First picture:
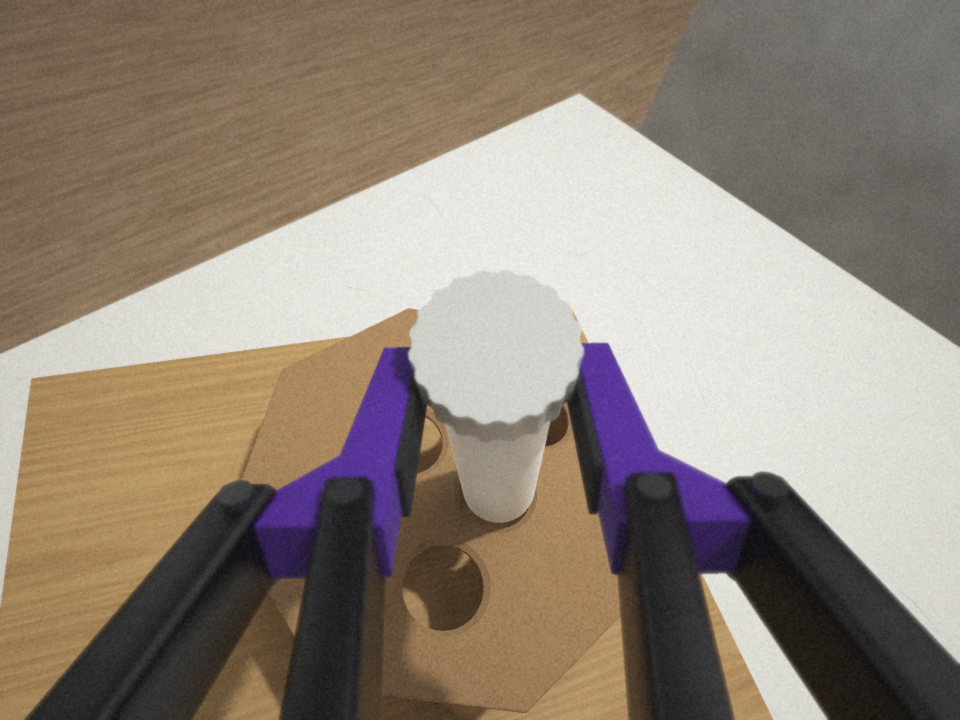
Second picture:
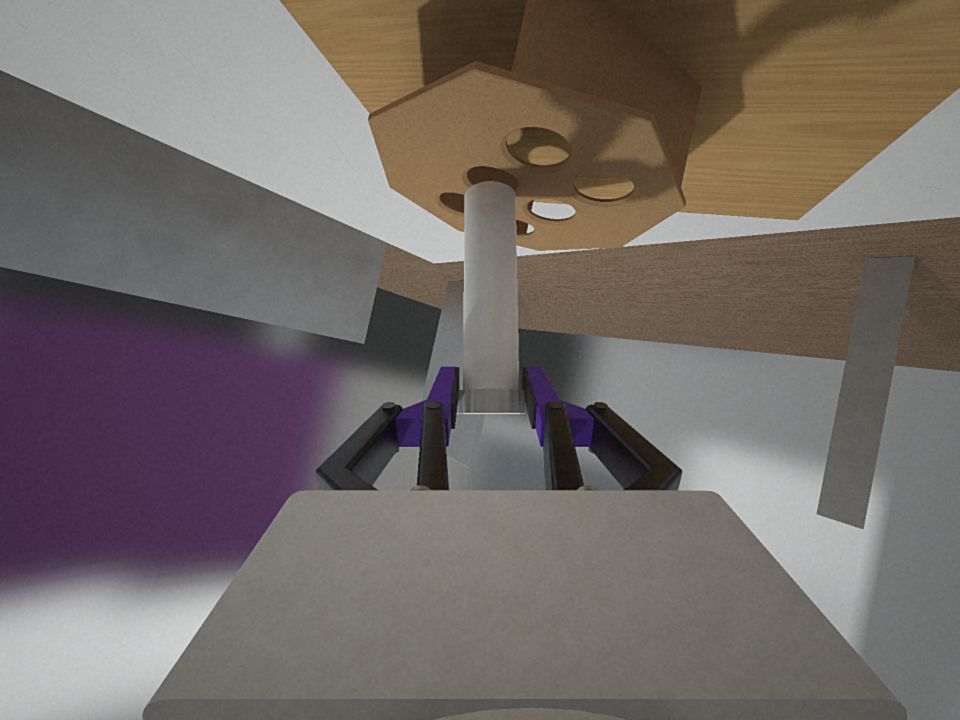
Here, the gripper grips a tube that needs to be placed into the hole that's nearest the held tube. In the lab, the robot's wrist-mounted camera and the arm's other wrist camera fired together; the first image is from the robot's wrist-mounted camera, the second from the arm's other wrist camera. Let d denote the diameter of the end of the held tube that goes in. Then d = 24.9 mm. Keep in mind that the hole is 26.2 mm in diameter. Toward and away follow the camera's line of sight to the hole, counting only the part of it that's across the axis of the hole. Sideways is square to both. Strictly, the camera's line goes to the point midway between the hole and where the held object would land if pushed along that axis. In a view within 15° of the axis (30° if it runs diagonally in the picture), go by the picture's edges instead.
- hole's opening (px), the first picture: (495, 490)
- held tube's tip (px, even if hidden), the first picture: (498, 486)
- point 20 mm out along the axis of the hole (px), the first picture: (508, 467)
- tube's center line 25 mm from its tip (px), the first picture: (498, 466)
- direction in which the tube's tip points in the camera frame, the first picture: [0.04, 0.45, 0.89]
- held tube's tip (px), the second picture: (490, 195)
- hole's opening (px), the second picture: (492, 184)
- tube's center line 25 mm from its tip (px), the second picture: (490, 243)
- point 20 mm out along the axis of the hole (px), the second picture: (483, 223)
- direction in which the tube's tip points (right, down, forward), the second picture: [0.00, -0.99, 0.17]
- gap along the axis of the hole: 6.3 mm
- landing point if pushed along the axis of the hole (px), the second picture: (492, 183)
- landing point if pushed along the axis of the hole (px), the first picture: (495, 493)
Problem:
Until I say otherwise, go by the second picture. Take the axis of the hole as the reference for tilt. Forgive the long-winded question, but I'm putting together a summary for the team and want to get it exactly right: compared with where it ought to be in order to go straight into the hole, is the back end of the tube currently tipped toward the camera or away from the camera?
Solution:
Toward
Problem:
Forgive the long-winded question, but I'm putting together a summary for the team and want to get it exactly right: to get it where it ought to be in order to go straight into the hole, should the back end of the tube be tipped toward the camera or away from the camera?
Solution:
Away
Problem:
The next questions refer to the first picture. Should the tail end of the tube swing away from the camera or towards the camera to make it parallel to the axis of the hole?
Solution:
away
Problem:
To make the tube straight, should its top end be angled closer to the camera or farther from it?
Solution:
It should be angled farther from the camera.
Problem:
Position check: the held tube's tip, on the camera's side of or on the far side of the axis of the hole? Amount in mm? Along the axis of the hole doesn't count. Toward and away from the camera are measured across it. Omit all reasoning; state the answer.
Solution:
1.0 mm to the camera's side
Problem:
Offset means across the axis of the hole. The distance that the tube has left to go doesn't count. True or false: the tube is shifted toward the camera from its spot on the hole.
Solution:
True
